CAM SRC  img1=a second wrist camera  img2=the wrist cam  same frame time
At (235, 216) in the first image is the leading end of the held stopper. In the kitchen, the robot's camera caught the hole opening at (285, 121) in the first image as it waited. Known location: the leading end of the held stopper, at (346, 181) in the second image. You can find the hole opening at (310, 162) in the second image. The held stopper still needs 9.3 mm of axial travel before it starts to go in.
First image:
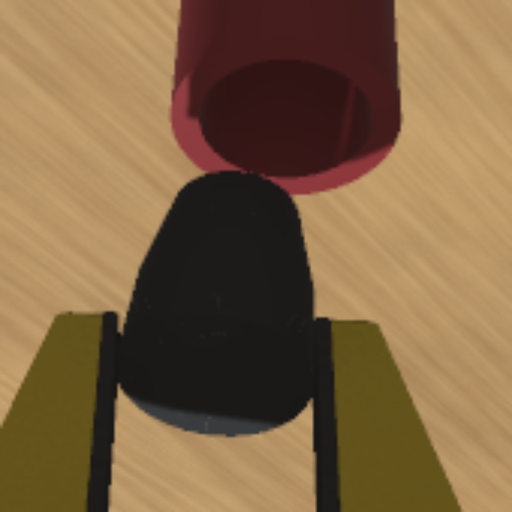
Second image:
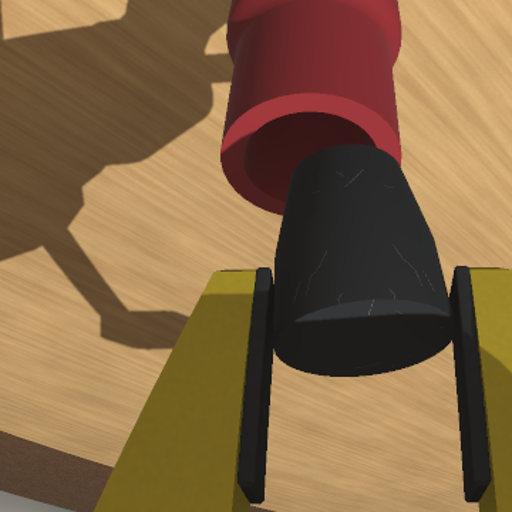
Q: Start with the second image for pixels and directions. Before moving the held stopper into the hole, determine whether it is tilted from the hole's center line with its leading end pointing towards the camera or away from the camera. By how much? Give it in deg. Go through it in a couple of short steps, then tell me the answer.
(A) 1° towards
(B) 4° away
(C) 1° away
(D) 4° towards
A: If it were straight, the held stopper would be seen about 48° from end-on
It's seen about 52° from end-on
Its tail end leans 52 - 48 = 4° away from the camera, so its leading end points towards the camera
So: D
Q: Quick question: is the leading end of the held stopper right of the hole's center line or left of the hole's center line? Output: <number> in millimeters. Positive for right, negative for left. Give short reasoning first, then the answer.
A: Leading end at (346, 181), hole at (310, 162)
Gap along the axis ≈ 9.3 mm
Pushed straight in, it lands at (345, 131)
Its miss has a component of 34.3 px right
Scale that way ≈ 7.19 px/mm
Offset = 34.3 / 7.19 = 4.8 mm
So: 4.8
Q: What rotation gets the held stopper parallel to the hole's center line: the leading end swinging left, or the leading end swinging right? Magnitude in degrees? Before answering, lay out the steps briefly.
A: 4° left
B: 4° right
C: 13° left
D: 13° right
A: Leading end at (346, 181)
20 mm back along its center line: (363, 323)
If it were straight, that would be at (350, 318)
The difference has a component of 13.1 px right
At about 9.1 px/mm, that's 13.1 / 9.1 = 1.4 mm
Its tail end leans asin(1.4 / 20) = 4° that way, so its leading end points left
So: B
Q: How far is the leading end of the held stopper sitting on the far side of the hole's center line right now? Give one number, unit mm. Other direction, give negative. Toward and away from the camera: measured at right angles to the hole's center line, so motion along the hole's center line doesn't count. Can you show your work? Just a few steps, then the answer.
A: The second image: leading end at (346, 181), hole at (310, 162)
The first image: leading end at (235, 216), hole at (285, 121)
Let g be the gap along the axis, d the offset away from the second image's camera, and s the offset to the right in the second image
s ≈ 4.8 mm
In the second image it looks 2.3 mm out along the axis: 0.72 g + 0.69 d - 0.02 s = 2.3
In the first image it looks 10.6 mm out along the axis: 0.73 g - 0.68 d - 0.07 s = 10.6
Solving: g = 9.2 mm, d = -6.2 mm
So: -6.2
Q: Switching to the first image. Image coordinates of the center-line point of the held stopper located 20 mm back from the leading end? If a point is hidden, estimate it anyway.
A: (215, 358)
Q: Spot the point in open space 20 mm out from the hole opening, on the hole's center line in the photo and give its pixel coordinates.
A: (283, 262)
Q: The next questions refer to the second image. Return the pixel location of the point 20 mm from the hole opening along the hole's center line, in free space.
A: (309, 278)
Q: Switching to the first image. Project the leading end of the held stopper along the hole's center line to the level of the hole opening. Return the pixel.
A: (238, 154)
